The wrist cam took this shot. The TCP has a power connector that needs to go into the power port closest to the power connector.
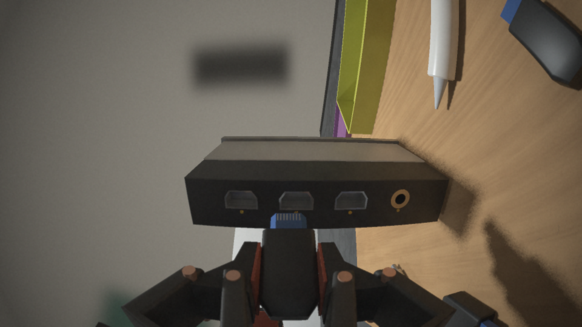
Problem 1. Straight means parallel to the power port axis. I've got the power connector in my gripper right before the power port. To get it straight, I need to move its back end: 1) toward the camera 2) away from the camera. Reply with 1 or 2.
1
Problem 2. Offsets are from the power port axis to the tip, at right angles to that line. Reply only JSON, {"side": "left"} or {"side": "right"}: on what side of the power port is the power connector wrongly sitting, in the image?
{"side": "left"}
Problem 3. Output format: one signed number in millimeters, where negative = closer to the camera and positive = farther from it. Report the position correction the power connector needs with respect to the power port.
1.6
